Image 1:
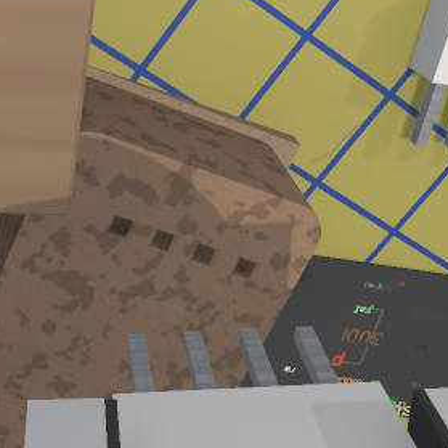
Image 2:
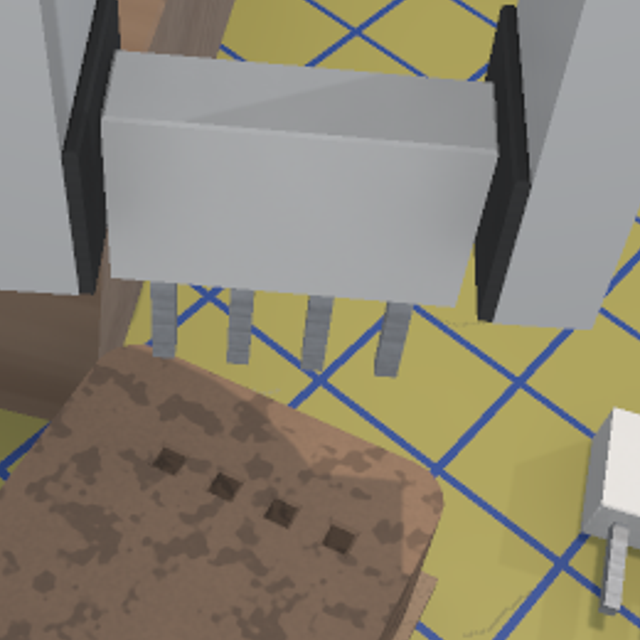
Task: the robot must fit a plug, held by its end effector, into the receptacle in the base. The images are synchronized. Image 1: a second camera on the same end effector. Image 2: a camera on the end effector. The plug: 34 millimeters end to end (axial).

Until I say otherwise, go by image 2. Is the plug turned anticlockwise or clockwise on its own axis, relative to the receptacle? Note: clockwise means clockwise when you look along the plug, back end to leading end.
anticlockwise
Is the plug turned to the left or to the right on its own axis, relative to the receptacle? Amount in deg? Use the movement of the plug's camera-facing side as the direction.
right, 23°
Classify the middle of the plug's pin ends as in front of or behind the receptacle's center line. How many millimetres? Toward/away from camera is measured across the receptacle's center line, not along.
behind, 1.5 mm
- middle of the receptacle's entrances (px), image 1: (183, 249)
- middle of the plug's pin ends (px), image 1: (220, 337)
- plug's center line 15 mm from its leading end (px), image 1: (244, 415)
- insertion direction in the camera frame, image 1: [-0.06, -0.32, 0.95]
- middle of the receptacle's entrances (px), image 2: (252, 497)
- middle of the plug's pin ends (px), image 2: (275, 358)
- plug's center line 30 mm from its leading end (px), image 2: (298, 138)
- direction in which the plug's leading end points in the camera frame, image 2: [-0.05, 0.53, 0.85]
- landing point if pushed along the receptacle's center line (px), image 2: (259, 487)
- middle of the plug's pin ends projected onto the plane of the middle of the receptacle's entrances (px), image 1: (188, 241)
